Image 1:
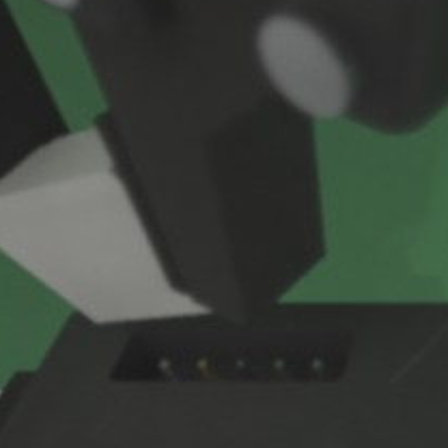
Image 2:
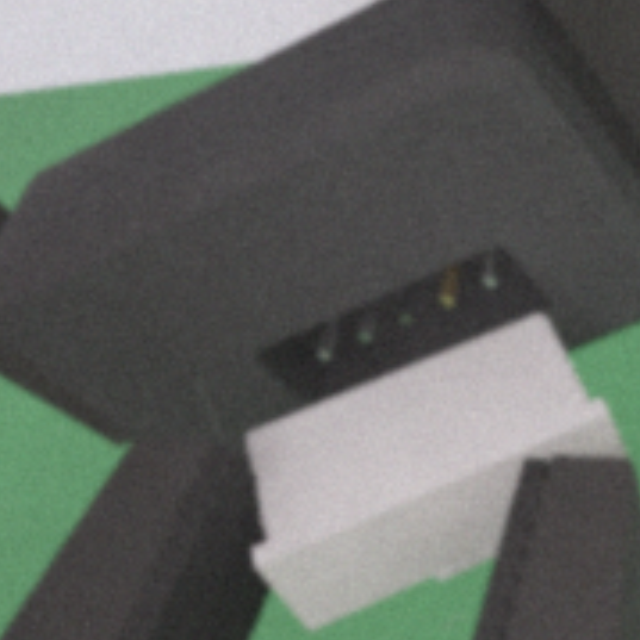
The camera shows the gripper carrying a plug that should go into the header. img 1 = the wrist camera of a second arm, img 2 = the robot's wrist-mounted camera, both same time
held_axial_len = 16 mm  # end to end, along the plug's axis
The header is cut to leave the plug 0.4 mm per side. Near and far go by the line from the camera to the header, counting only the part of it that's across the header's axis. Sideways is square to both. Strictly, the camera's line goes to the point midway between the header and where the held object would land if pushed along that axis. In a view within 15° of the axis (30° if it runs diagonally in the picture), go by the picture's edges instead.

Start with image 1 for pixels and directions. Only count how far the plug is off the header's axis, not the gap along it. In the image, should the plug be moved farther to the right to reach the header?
Yes
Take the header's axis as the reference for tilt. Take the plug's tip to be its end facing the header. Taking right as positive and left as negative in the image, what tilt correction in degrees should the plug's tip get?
-15°
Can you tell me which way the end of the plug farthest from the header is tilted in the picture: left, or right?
Left
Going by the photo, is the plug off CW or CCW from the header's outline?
It's off 15° CW.
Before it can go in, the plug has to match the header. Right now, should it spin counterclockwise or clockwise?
counterclockwise
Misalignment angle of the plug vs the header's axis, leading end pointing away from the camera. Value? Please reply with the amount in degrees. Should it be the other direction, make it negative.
-15
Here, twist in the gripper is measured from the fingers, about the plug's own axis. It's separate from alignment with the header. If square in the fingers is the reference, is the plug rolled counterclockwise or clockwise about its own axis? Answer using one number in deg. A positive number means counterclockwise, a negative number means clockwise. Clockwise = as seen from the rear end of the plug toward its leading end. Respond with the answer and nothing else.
11
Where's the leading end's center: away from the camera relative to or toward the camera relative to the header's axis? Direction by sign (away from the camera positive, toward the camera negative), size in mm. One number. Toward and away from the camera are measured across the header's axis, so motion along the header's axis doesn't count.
1.8
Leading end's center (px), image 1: (187, 293)
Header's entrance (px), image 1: (234, 354)
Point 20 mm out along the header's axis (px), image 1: (139, 204)
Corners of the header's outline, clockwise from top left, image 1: (133, 329), (356, 329), (341, 381), (106, 381)
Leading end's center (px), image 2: (415, 401)
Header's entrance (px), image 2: (403, 331)
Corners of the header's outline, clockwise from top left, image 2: (249, 355), (500, 242), (557, 307), (315, 411)
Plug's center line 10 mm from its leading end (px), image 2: (443, 475)
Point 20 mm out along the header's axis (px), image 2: (367, 512)
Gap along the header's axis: 8.3 mm
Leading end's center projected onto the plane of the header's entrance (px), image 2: (428, 332)
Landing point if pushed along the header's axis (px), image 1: (222, 347)
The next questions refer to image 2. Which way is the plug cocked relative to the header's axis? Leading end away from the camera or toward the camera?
Away
